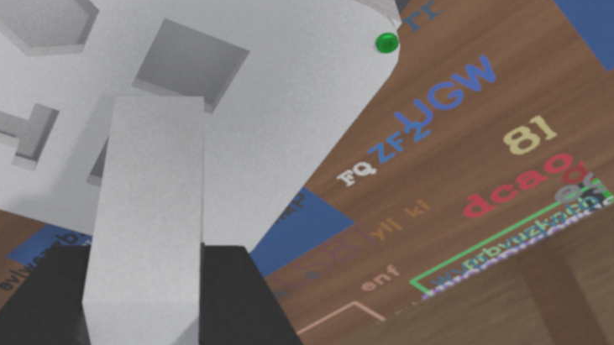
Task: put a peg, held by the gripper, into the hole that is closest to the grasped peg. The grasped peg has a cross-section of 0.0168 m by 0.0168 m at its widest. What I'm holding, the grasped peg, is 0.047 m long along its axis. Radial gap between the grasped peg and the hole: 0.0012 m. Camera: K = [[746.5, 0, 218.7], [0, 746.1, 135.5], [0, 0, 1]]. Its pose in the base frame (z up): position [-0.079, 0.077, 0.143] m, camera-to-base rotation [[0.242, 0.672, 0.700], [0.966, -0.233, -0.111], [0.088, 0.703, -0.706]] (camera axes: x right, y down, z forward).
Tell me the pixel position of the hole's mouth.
[189, 68]

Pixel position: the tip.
[161, 129]

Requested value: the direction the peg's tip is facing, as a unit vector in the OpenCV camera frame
[0.00, -0.68, 0.74]

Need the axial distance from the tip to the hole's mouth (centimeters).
1.50

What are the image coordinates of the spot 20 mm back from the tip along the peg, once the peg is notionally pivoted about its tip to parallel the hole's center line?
[155, 203]

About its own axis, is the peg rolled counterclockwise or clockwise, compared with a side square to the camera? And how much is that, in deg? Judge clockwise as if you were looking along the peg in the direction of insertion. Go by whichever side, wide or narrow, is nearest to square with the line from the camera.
6.6° counterclockwise

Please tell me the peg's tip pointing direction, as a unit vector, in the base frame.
[0.06, 0.08, -1.00]

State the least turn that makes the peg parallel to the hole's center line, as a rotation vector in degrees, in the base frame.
[0, 0, 0]

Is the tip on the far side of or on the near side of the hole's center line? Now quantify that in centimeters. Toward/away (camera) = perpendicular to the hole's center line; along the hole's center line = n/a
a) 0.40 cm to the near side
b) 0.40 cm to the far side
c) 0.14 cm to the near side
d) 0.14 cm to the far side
b

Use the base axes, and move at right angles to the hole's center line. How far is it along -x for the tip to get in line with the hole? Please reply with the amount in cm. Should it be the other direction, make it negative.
+0.22

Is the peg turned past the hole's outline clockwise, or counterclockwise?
counterclockwise

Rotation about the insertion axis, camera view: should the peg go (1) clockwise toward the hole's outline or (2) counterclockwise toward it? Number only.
1

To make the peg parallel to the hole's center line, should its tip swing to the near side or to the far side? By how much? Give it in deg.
0.0°
